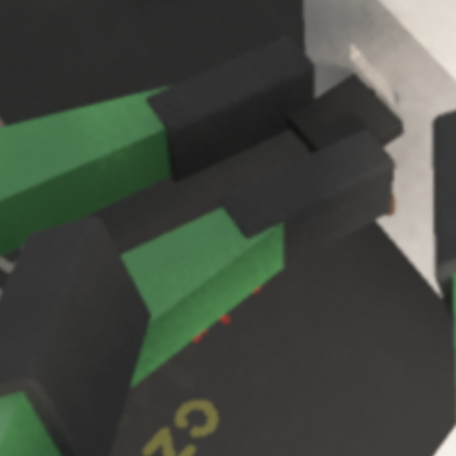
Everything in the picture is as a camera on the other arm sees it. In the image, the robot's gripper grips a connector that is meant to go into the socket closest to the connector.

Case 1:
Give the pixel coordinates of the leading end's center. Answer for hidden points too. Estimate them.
(379, 102)
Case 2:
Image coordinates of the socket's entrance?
(373, 75)
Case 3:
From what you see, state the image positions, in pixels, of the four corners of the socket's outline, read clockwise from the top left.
(350, 41), (398, 94), (397, 110), (350, 58)
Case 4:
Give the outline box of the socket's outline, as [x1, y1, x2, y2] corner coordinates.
[350, 41, 398, 110]
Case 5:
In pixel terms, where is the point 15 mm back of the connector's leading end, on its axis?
(322, 140)
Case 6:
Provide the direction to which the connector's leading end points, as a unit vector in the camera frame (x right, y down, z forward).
[0.78, -0.54, 0.33]
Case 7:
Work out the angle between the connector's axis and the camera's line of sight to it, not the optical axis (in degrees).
71°
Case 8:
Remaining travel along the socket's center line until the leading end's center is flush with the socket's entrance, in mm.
0.8 mm
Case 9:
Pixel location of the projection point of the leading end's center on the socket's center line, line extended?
(370, 77)
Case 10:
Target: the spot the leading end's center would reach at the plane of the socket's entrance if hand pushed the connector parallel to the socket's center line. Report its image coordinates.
(382, 101)
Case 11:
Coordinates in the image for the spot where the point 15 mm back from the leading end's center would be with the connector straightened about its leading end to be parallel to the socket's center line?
(320, 133)
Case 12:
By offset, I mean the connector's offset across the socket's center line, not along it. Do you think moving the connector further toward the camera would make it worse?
No
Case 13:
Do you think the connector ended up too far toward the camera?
No
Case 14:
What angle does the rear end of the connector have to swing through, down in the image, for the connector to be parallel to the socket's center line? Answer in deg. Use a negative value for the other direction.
-6
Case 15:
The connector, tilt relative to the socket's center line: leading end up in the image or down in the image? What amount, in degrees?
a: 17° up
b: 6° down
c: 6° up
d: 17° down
c
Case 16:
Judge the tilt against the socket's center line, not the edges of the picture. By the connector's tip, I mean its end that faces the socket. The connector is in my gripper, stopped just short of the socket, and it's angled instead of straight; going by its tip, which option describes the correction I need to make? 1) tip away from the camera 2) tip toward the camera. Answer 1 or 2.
1
